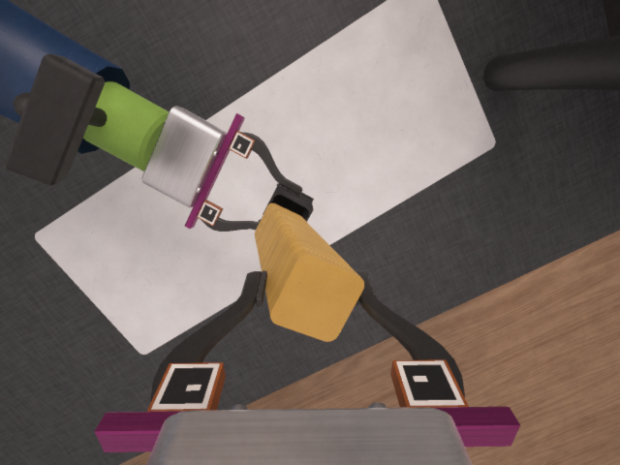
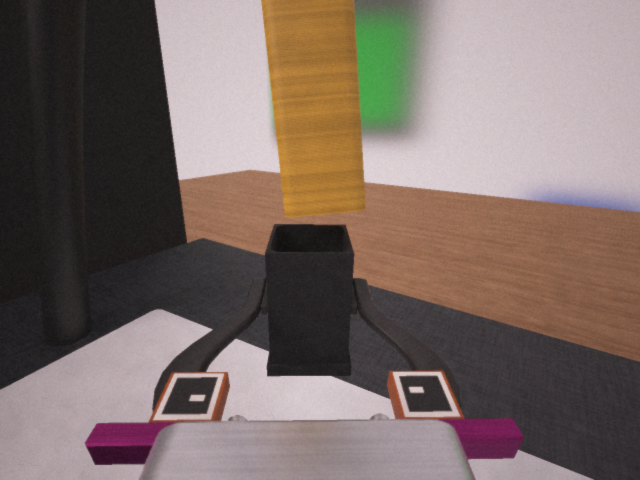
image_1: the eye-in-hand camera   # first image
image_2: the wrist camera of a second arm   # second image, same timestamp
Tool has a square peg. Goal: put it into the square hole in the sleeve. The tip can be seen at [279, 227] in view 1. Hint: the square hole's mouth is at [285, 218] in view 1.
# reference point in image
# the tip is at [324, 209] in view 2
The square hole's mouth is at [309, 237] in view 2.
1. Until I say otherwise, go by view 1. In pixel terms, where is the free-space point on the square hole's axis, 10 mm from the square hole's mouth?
[284, 221]

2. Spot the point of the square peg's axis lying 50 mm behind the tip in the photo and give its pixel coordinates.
[288, 245]

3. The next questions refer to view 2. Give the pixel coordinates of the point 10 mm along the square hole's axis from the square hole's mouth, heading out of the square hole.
[310, 214]

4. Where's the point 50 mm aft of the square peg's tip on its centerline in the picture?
[312, 77]

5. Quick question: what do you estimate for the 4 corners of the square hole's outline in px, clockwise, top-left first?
[276, 224], [342, 225], [350, 252], [268, 251]

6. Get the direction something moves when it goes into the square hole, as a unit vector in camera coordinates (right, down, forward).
[-0.02, 0.93, 0.37]

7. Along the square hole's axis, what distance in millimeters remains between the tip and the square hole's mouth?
12.9 mm

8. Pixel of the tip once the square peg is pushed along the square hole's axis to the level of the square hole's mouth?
[323, 238]

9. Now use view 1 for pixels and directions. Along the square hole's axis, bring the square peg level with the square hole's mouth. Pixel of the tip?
[280, 223]

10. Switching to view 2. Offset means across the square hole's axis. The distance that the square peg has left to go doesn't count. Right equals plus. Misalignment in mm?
5.8 mm

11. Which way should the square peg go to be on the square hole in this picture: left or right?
left

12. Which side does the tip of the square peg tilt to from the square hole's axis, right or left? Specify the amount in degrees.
right, 5.9 degrees

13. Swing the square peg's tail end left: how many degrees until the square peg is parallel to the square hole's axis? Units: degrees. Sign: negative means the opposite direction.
-5.9

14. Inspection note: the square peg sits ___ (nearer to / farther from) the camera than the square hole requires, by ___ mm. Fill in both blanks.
Nearer to, 1.3 mm

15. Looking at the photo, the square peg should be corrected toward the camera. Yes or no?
No

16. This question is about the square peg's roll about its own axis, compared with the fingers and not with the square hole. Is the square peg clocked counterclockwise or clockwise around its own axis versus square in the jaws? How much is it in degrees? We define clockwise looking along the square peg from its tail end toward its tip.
clockwise, 27.8 degrees

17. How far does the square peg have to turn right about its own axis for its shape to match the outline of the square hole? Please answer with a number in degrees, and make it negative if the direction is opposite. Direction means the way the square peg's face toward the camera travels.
-1.2

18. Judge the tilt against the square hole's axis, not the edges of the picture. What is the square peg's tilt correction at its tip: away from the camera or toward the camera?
The tip needs 9.5° away from the camera.

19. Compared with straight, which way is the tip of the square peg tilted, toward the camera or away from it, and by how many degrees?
Toward the camera, 9.5°
